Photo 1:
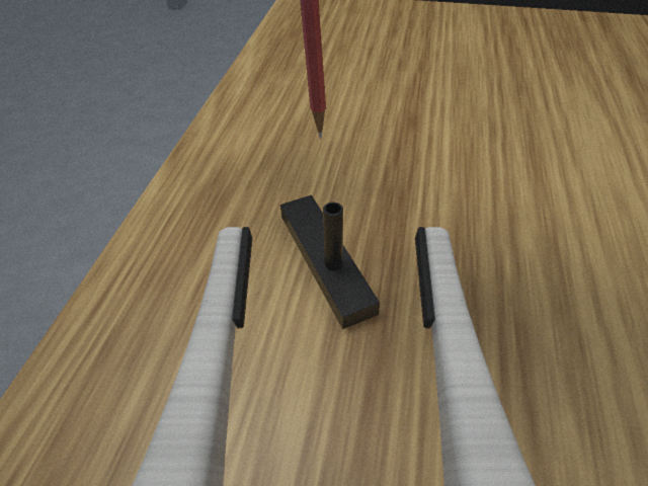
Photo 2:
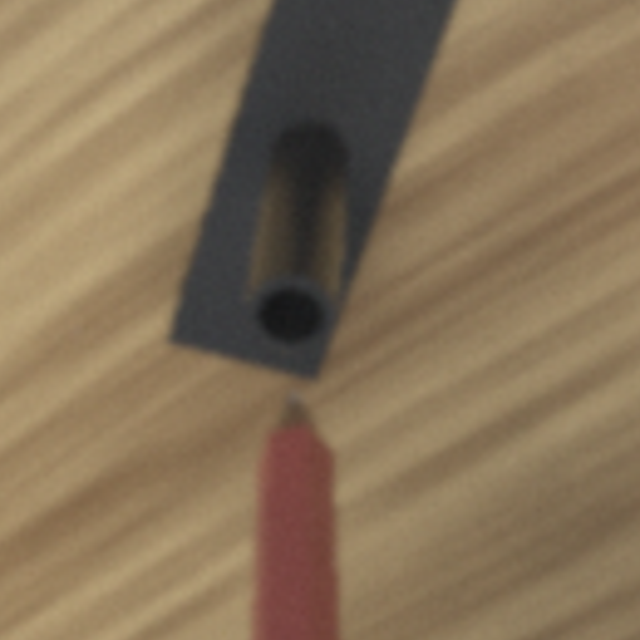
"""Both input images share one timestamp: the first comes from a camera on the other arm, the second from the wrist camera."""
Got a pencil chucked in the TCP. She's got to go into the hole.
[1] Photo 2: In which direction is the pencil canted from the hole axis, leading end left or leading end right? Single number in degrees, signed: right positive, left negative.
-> -2
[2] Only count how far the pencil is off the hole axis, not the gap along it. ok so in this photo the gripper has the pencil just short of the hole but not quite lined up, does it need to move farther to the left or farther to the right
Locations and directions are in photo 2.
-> farther to the left
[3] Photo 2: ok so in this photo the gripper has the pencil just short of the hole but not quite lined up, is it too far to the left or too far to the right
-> too far to the right
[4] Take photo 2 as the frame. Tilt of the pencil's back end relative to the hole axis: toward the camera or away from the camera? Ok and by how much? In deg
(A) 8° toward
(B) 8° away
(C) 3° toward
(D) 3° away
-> A
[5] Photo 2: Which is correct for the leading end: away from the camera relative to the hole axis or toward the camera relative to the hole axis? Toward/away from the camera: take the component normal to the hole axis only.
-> toward
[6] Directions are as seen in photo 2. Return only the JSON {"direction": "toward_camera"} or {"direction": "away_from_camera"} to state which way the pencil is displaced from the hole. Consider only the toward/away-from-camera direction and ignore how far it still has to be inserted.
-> {"direction": "toward_camera"}
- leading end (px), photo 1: (320, 138)
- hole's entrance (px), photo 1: (333, 208)
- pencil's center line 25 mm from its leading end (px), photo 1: (316, 88)
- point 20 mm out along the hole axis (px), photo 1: (332, 179)
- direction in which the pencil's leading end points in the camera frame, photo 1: [0.06, 0.76, 0.65]
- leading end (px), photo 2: (295, 394)
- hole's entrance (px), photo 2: (290, 315)
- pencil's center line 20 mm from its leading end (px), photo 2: (295, 480)
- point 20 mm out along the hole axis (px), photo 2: (280, 401)
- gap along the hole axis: 36.7 mm
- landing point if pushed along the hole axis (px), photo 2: (312, 233)
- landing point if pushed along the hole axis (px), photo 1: (322, 195)
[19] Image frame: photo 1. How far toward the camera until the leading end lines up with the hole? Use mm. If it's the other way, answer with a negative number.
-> 10.4
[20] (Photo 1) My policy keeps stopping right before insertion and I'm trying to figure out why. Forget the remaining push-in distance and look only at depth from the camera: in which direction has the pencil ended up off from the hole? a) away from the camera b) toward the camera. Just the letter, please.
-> a
